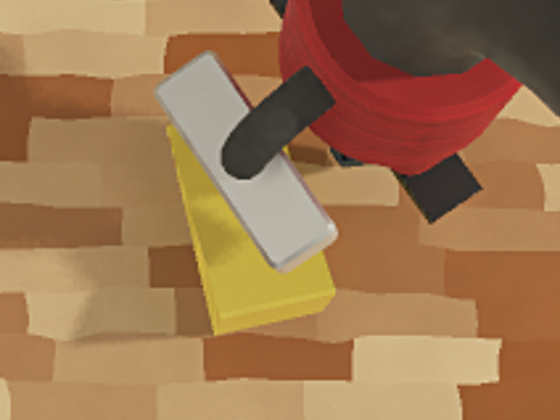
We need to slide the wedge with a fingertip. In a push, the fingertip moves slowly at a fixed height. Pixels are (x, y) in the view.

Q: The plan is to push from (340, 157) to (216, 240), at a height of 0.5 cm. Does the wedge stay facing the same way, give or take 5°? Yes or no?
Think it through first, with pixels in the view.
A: In the view, it goes mostly left.
The center of mass is at (253, 242). Projected to the push's height, it's at (251, 247).
The push's line passes above the center of mass.
Pushing left, above the center of mass, turns it counterclockwise.
Answer: No
